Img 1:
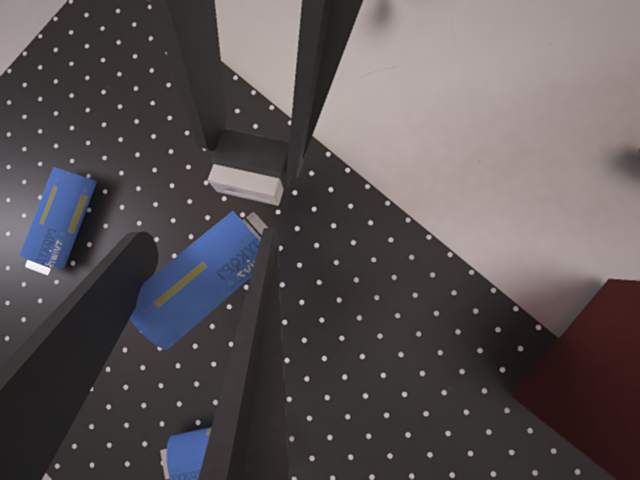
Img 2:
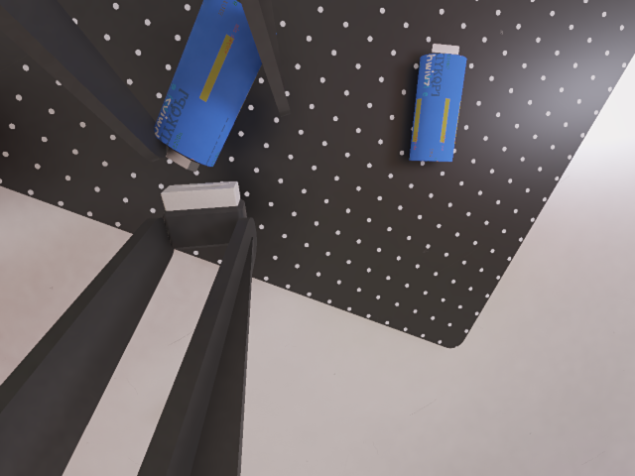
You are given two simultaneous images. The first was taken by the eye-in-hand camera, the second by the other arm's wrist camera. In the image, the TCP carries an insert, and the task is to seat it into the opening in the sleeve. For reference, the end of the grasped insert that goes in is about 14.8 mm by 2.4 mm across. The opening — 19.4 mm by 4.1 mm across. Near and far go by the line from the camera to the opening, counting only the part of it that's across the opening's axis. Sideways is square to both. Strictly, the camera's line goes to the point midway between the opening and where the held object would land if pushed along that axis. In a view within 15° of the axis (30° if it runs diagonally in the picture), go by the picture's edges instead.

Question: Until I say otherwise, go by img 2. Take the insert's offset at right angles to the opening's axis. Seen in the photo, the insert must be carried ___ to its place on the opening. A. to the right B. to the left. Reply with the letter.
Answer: A
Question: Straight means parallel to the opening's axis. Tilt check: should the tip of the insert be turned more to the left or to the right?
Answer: right
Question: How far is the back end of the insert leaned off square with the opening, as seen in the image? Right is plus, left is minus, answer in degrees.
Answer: 32°
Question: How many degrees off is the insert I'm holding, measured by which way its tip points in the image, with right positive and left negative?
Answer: -32°
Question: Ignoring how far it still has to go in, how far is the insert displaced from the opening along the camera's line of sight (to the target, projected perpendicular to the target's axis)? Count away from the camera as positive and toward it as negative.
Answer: +10.9 mm
